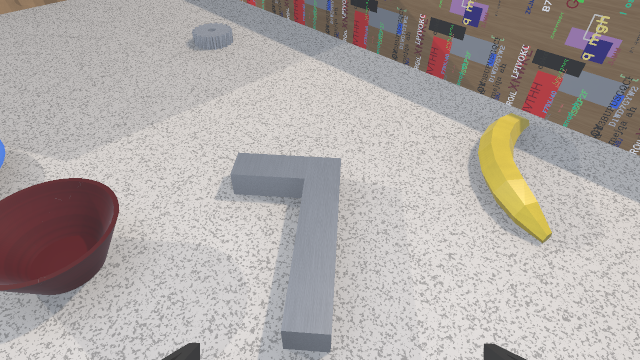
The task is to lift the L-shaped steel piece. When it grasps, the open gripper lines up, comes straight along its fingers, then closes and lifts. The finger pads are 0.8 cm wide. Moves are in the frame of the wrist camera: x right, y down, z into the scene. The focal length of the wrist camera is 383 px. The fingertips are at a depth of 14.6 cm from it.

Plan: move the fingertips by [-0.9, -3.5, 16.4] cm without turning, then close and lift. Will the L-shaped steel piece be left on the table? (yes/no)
no

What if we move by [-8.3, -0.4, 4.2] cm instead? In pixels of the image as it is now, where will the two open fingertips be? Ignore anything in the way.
[58, 304] and [278, 305]

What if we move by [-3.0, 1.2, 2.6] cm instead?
[150, 353] and [391, 354]

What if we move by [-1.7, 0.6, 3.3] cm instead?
[185, 332] and [416, 333]
